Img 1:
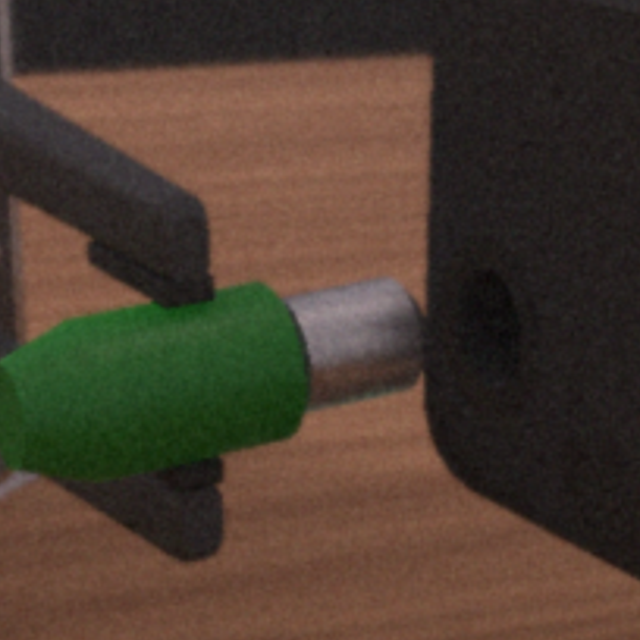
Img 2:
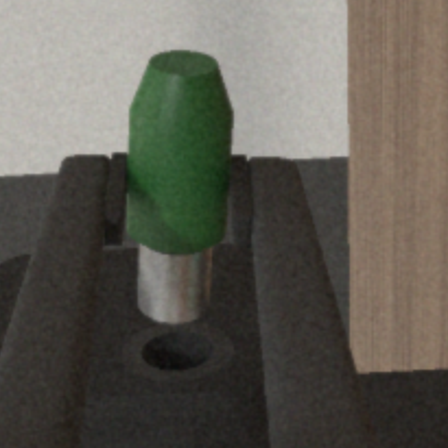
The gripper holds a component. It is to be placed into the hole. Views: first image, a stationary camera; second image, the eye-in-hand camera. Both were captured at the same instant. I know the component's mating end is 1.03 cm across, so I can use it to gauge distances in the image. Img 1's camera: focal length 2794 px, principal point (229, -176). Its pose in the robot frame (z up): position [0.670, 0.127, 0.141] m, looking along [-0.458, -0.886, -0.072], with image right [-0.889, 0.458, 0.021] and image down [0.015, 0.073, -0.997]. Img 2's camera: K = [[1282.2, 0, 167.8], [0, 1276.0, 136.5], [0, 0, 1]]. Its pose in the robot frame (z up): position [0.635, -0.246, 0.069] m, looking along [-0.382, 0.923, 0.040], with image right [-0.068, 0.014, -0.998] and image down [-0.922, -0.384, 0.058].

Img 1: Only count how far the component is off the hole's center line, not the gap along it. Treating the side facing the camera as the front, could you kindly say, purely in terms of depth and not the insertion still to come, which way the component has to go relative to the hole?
Toward the front
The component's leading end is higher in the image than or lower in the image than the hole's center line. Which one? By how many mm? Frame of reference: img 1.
Higher, 0.5 mm
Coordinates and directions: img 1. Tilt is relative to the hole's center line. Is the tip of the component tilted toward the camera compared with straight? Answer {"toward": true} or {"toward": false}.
{"toward": true}
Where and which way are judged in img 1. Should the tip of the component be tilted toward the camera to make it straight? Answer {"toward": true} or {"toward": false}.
{"toward": false}
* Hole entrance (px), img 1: (488, 327)
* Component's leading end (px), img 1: (410, 330)
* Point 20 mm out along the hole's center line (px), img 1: (295, 349)
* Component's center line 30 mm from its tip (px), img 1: (102, 396)
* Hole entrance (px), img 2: (177, 351)
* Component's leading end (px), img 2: (173, 312)
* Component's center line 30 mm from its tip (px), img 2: (181, 123)
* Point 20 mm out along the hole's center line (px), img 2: (168, 230)
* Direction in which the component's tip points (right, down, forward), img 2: [-0.03, 0.90, 0.42]
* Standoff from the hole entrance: 7.5 mm
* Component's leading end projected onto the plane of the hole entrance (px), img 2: (176, 356)
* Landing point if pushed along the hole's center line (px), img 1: (480, 322)
